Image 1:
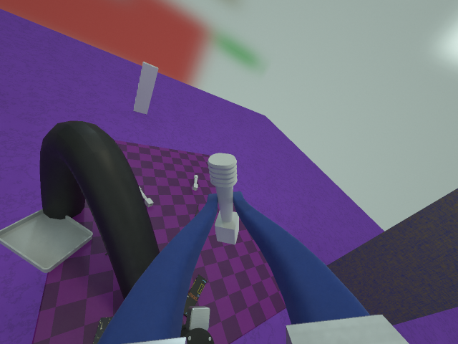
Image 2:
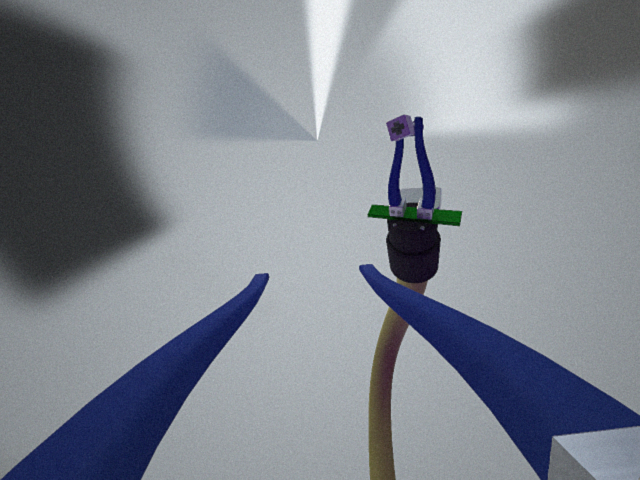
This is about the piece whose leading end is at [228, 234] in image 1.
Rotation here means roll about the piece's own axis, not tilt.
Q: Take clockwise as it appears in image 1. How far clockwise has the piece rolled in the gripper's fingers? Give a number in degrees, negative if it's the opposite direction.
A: 18
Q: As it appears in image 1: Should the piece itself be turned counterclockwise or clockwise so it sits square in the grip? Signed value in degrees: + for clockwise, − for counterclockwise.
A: -18
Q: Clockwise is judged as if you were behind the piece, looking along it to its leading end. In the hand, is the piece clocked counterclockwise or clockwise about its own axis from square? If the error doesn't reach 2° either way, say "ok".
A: Clockwise
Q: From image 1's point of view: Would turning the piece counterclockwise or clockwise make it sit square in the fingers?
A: Counterclockwise
